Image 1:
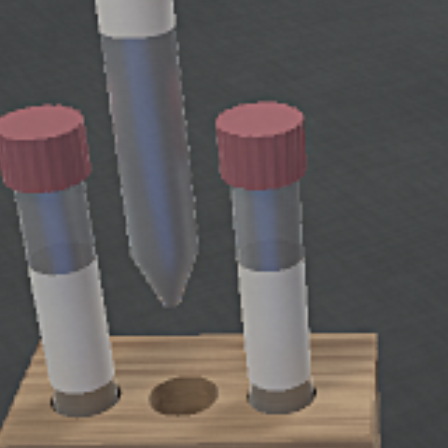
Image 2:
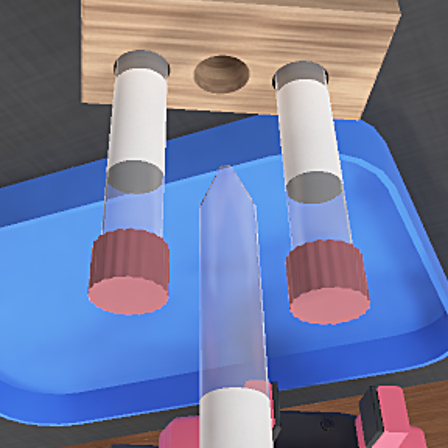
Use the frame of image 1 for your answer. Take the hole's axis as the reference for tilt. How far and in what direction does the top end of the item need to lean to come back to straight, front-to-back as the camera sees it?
2° toward the camera
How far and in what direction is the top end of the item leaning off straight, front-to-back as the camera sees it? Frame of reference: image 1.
2° away from the camera
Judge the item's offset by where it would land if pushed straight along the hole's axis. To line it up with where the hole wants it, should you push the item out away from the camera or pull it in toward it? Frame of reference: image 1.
Push out
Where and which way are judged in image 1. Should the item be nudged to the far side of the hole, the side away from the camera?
Yes
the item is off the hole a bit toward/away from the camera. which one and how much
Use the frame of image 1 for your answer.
toward, 4 mm
